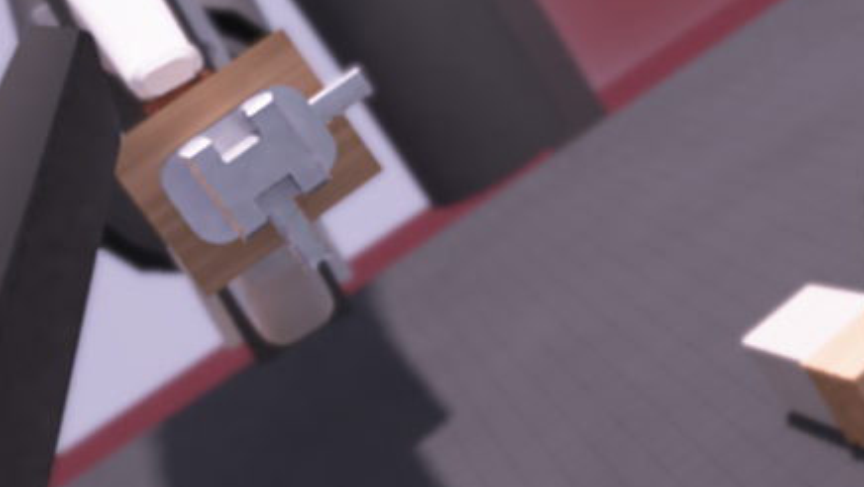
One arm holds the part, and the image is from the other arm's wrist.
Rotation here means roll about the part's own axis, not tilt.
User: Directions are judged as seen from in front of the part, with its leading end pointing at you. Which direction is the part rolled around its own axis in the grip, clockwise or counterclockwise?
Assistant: counterclockwise
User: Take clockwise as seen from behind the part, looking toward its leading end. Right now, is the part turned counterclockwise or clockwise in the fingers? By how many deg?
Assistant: clockwise, 6°
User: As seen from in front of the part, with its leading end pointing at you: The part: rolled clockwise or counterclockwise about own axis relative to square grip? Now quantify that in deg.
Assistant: counterclockwise, 6°
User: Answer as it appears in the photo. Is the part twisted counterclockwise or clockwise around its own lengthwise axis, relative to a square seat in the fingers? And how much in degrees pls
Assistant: counterclockwise, 6°
